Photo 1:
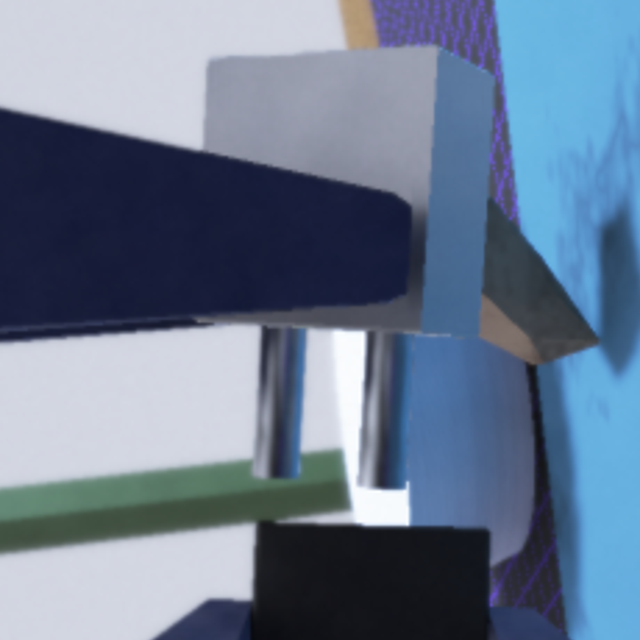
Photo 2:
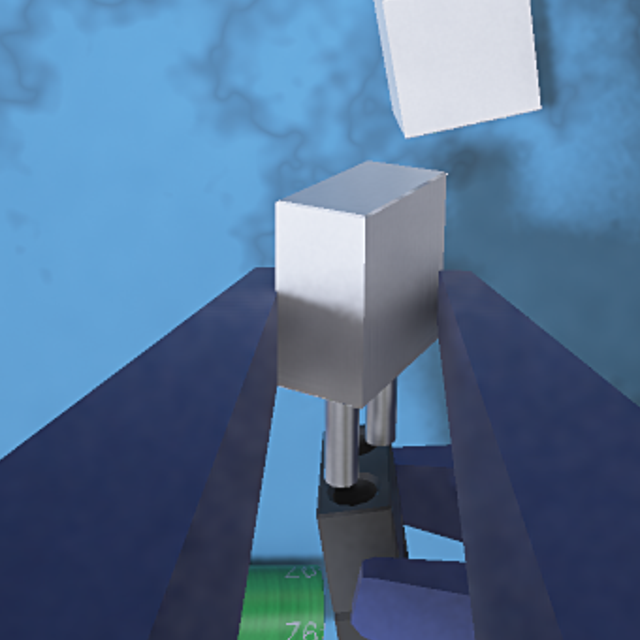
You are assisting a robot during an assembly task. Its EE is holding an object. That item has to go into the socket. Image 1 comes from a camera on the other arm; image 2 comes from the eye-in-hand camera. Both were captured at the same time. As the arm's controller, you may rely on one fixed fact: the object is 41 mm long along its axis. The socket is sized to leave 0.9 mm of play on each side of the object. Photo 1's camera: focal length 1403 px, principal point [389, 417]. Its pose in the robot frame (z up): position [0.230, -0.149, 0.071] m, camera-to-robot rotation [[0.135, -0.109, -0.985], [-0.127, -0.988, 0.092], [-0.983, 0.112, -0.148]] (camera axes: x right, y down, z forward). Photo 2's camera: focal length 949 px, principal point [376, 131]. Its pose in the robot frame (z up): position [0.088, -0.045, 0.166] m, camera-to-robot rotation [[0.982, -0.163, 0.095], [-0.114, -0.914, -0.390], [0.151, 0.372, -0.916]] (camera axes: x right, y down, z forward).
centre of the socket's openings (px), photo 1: [373, 526]
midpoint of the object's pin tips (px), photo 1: [327, 482]
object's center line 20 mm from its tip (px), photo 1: [338, 279]
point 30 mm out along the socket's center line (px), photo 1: [382, 231]
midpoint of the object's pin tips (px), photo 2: [361, 456]
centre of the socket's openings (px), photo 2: [354, 464]
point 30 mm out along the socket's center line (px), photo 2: [324, 281]
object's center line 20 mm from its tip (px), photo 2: [363, 328]
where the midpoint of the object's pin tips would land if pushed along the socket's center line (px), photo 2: [365, 481]
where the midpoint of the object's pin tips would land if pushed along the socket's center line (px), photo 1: [325, 523]
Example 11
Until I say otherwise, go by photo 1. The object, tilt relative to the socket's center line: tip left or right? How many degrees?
left, 1°
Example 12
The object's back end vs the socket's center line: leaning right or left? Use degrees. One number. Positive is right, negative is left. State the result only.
1
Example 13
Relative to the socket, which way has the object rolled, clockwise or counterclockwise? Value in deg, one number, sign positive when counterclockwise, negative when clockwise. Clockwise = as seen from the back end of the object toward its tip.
-28
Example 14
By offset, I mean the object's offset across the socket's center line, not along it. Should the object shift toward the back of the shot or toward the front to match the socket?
Toward the back
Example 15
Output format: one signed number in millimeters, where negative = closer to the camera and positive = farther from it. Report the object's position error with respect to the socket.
-1.6
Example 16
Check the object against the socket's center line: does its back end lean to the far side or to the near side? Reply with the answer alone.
near side
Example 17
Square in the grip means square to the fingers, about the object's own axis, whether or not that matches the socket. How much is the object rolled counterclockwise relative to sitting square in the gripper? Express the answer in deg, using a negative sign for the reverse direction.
-28
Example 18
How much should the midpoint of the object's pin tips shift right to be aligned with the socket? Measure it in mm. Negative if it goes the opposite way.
4.7
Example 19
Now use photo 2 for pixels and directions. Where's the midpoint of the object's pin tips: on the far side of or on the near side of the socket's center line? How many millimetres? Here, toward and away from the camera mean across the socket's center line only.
near side, 4.8 mm
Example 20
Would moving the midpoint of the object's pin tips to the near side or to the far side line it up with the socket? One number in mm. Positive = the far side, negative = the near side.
4.8
